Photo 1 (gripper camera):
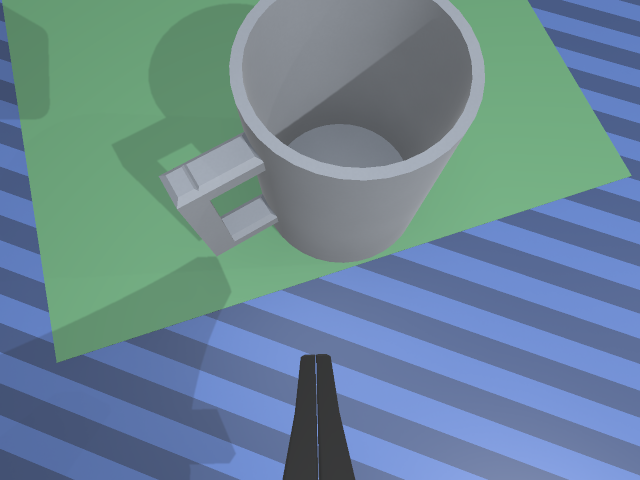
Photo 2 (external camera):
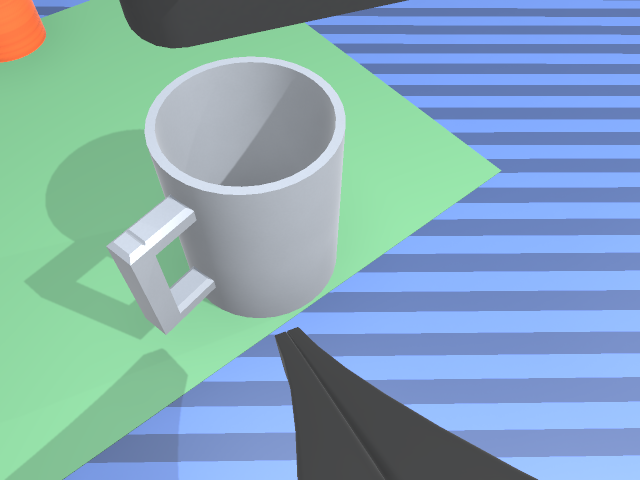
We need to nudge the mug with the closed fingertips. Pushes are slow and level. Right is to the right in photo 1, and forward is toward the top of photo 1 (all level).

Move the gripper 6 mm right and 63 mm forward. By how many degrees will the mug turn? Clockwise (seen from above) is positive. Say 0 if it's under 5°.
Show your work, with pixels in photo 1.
The push goes from (315, 367) to (334, 151).
In photo 1, it goes mostly up.
The center of mass is at (331, 157). Projected to the push's height, it's at (335, 110).
The push's line passes through the center of mass.
Pushing up, through the center of mass, slides it with almost no turn.
Answer: 0

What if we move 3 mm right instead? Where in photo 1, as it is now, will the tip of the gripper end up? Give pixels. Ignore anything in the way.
(326, 367)

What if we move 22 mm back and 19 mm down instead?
(315, 447)

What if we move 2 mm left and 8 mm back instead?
(308, 398)

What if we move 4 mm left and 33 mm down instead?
(304, 368)
